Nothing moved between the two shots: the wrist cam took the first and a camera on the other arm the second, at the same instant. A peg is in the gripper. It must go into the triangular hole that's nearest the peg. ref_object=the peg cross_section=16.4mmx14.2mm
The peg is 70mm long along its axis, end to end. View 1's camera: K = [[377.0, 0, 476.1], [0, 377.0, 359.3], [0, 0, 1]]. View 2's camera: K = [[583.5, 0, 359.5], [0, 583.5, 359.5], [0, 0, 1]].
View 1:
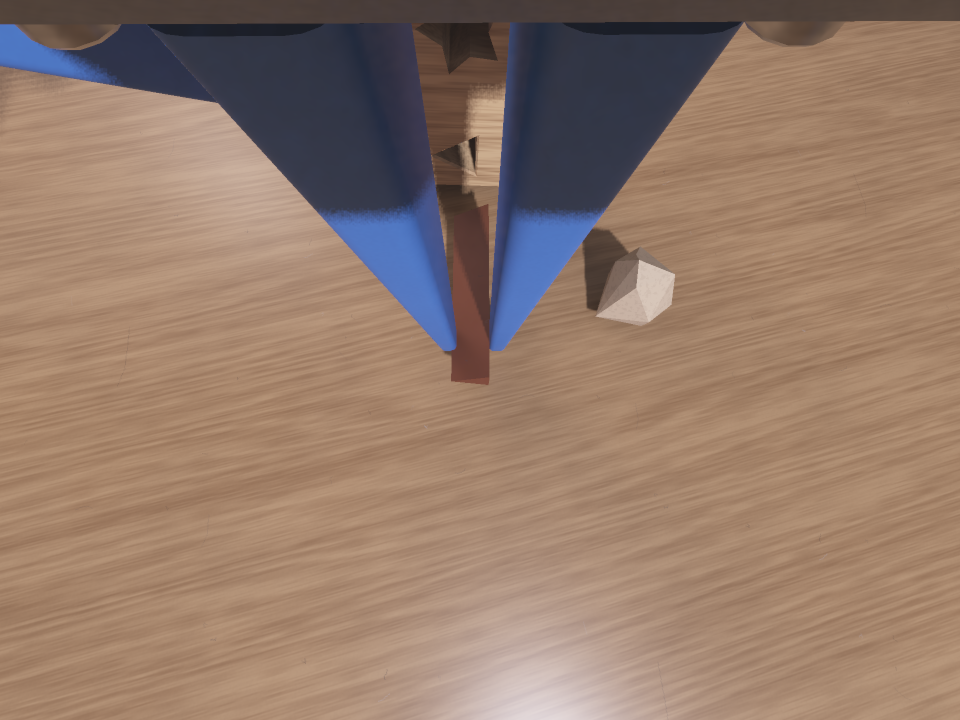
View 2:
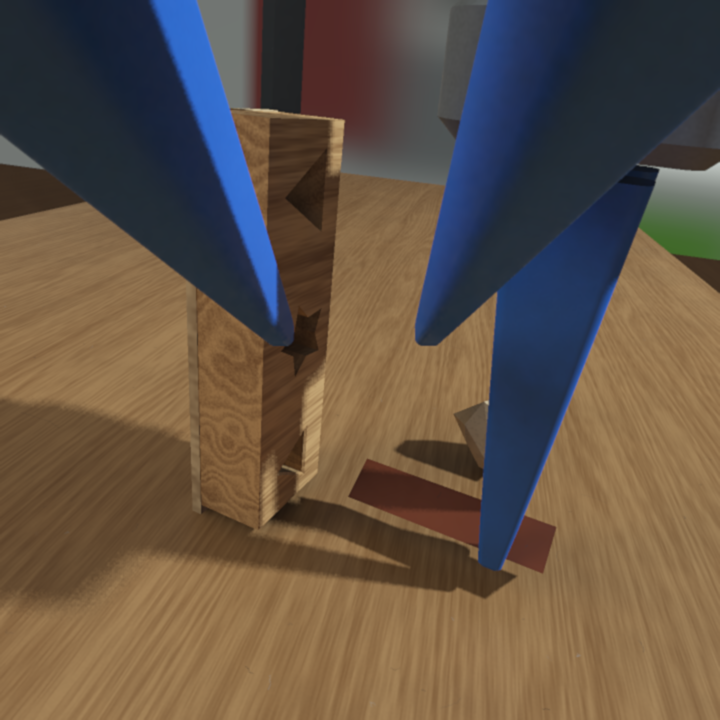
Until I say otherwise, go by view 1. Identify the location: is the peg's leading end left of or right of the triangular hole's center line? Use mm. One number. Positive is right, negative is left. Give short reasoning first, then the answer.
Tip at (476, 216), triangular hole at (462, 156)
Gap along the axis ≈ 24.1 mm
Pushed straight in, it lands at (476, 166)
Its miss has a component of 15.0 px right
Scale that way ≈ 2.35 px/mm
Offset = 15.0 / 2.35 = 6.4 mm
Answer: 6.4
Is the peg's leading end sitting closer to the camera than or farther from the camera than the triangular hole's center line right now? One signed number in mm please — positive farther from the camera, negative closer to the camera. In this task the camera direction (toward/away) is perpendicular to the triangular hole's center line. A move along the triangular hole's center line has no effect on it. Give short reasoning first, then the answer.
View 1: tip at (476, 216), triangular hole at (462, 156)
View 2: tip at (359, 482), triangular hole at (296, 457)
Let g be the gap along the axis, d the offset away from view 1's camera, and s the offset to the right in view 1
s ≈ 6.4 mm
In view 1 it looks 21.6 mm out along the axis: 0.75 g + 0.66 d - 0.02 s = 21.6
In view 2 it looks 0.3 mm across the axis (down is positive): 0.78 d - 0.63 s = 0.3
Solving: g = 24.1 mm, d = 5.6 mm
Answer: 5.6
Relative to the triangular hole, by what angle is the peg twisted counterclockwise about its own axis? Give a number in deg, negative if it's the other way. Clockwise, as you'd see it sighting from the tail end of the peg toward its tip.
3
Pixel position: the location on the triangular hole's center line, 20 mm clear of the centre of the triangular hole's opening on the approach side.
(461, 198)
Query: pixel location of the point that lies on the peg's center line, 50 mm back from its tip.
(476, 330)
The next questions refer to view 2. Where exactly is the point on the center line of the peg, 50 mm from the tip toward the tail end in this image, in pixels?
(489, 532)
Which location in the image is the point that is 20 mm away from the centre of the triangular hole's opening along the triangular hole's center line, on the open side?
(343, 475)
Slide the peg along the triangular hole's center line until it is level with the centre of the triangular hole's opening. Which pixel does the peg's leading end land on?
(304, 461)
